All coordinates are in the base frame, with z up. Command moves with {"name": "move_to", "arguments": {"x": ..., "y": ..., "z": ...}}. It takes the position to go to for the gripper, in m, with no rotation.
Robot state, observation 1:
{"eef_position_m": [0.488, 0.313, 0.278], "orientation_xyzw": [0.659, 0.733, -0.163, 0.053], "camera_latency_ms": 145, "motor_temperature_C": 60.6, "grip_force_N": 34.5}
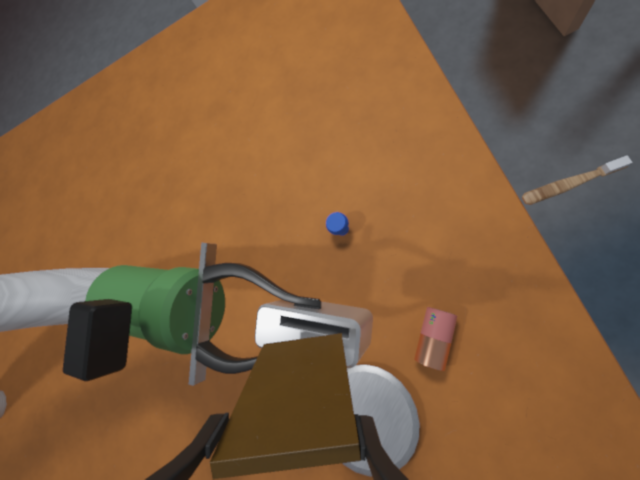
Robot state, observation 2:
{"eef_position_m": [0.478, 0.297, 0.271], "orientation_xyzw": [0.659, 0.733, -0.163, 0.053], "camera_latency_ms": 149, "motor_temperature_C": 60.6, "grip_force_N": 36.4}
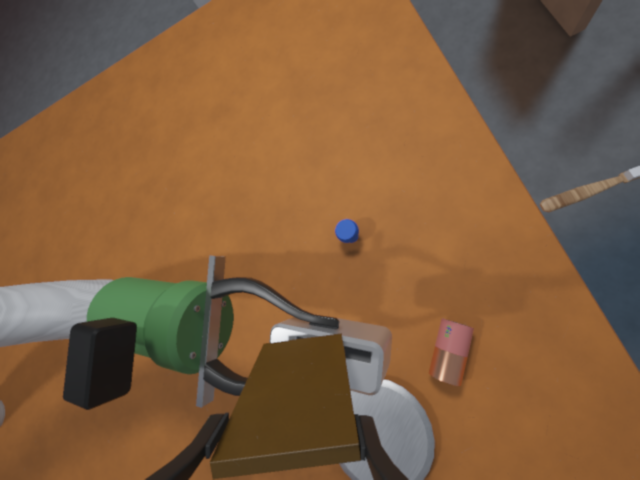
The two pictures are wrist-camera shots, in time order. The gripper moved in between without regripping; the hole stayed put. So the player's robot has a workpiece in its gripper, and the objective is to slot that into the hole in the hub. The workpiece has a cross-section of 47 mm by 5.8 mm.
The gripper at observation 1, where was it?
[0.488, 0.313, 0.278]

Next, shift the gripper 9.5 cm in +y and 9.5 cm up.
{"name": "move_to", "arguments": {"x": 0.478, "y": 0.392, "z": 0.366}}
